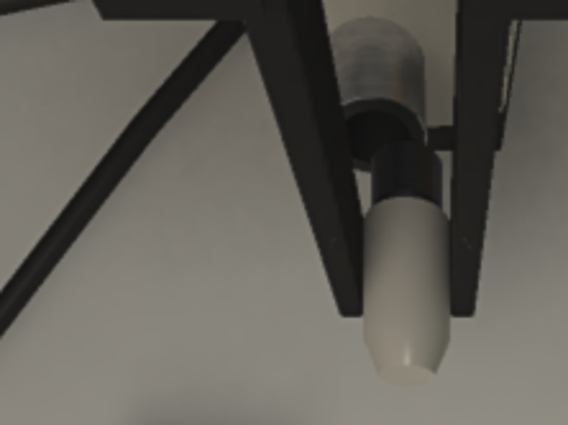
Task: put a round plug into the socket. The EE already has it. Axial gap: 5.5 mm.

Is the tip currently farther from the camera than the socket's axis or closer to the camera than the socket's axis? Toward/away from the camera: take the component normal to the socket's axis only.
closer

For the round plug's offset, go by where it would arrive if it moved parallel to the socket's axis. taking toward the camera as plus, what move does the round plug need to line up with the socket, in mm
-3 mm

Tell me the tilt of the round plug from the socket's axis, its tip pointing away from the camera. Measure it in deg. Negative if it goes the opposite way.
0

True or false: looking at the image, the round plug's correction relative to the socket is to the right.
False

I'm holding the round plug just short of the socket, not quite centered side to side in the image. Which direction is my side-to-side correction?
Leftward.

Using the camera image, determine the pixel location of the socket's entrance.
(375, 138)

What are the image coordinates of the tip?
(406, 156)

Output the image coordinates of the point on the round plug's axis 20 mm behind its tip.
(406, 255)

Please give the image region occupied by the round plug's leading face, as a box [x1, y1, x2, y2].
[381, 137, 431, 173]

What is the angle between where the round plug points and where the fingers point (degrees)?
90

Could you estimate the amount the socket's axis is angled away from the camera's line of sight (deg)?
53

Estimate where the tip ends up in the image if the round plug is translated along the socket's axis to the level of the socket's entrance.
(405, 129)

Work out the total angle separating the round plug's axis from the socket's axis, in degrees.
2
